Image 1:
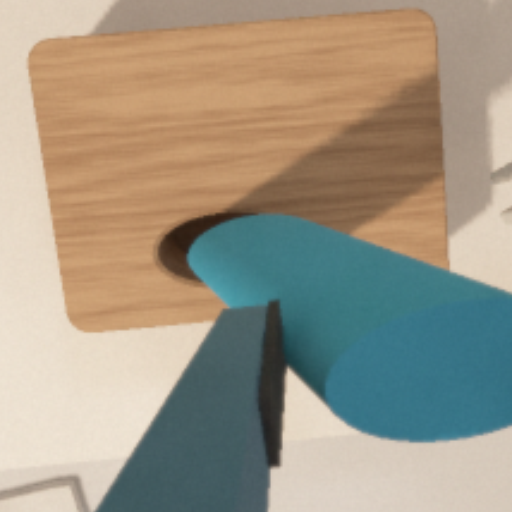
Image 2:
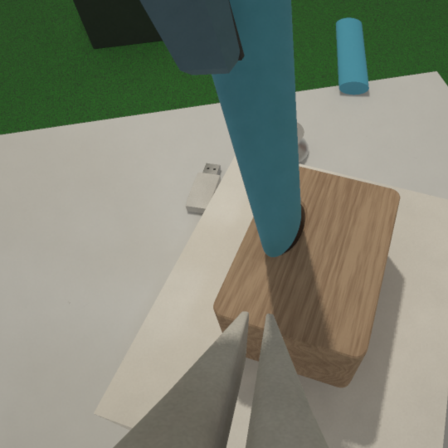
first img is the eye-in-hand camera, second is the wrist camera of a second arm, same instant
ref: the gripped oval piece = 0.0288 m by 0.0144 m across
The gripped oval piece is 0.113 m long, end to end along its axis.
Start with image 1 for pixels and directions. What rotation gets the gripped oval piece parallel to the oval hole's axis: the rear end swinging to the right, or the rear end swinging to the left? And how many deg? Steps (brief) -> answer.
Tip at [258, 250]
50 mm back along its center line: [316, 285]
If it were straight, that would be at [259, 290]
The difference has a component of 57.7 px to the right
At about 6.38 px/mm, that's 57.7 / 6.38 = 9.0 mm
Its rear end leans asin(9.0 / 50) = 10° that way, so its tip points to the left
Final answer: Left, 10 deg
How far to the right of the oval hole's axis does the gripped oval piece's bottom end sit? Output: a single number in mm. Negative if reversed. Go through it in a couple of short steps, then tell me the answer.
Tip at [258, 250], oval hole at [226, 248]
Gap along the axis ≈ 9.6 mm
Pushed straight in, it lands at [258, 245]
Its miss has a component of 31.9 px to the right
Scale that way ≈ 4.75 px/mm
Offset = 31.9 / 4.75 = 6.7 mm
Final answer: 6.7
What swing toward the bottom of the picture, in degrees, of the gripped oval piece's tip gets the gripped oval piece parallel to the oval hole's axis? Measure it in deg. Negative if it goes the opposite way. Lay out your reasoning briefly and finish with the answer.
Tip at [258, 250]
50 mm back along its center line: [316, 285]
If it were straight, that would be at [259, 290]
The difference has a component of 4.2 px toward the top of the picture
At about 6.34 px/mm, that's 4.2 / 6.34 = 0.7 mm
Its rear end leans asin(0.7 / 50) = 1° that way, so its tip points toward the bottom of the picture
Final answer: -1
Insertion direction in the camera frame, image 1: [-0.07, -0.27, 0.96]
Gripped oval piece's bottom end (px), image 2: [281, 224]
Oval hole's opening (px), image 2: [286, 225]
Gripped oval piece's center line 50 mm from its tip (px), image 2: [269, 150]
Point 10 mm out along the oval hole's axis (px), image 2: [286, 211]
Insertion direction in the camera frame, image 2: [-0.01, 0.55, 0.84]
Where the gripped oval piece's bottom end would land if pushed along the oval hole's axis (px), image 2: [281, 237]
